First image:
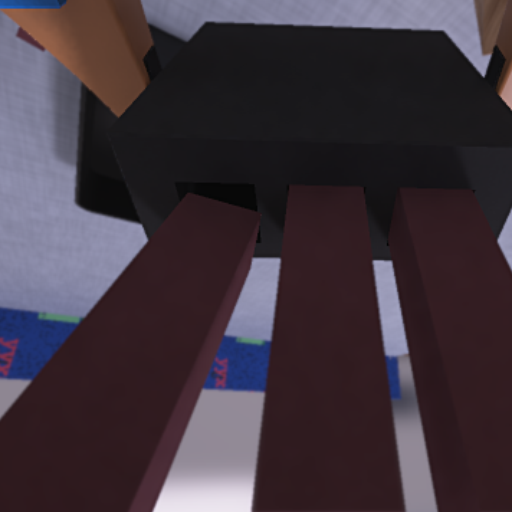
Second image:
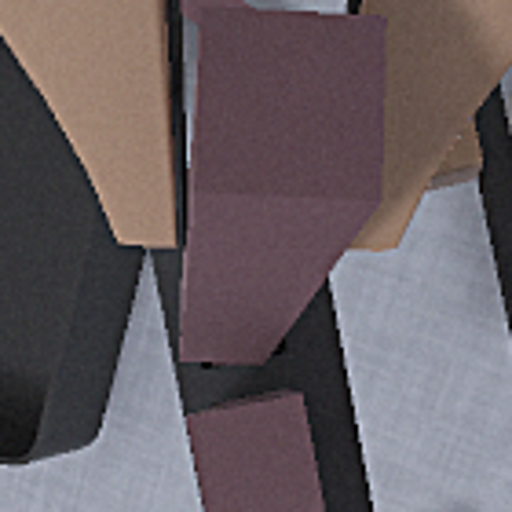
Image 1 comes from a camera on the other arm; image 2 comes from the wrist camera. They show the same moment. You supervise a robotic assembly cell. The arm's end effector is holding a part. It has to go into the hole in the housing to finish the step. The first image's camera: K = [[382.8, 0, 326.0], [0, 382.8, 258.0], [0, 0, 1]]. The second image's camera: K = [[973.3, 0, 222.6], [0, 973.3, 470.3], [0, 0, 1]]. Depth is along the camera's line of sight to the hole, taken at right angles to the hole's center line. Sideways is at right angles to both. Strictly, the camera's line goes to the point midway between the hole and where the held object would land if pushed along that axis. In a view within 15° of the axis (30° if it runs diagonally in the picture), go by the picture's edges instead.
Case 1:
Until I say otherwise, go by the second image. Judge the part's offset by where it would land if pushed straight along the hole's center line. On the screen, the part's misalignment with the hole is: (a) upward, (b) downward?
(b) downward
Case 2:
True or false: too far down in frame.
True
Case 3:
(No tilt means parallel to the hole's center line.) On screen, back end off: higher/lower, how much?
Higher, 7°
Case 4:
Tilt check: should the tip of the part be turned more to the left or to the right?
right
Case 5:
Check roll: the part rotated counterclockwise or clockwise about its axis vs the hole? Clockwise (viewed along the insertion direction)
clockwise
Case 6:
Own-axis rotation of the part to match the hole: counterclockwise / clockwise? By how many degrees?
counterclockwise, 13°
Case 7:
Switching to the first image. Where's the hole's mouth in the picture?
(220, 214)
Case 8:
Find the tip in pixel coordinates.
(221, 232)
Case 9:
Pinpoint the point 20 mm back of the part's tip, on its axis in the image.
(179, 307)
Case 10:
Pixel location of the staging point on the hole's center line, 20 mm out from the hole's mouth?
(194, 296)
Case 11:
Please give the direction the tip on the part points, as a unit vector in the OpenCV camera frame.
[0.08, -0.59, 0.80]
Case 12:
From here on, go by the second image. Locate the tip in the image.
(222, 321)
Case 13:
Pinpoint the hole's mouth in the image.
(236, 318)
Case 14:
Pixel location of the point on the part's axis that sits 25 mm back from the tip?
(233, 287)
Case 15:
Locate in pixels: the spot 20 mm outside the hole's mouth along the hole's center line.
(231, 308)
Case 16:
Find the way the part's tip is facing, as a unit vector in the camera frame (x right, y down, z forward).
[-0.06, 0.03, 1.00]
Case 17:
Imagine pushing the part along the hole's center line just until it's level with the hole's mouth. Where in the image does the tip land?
(223, 322)
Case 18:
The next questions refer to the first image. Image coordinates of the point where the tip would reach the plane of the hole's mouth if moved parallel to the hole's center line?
(224, 223)
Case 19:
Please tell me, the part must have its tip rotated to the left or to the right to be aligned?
To the left.
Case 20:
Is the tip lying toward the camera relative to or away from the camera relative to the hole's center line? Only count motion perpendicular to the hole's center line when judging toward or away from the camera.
away
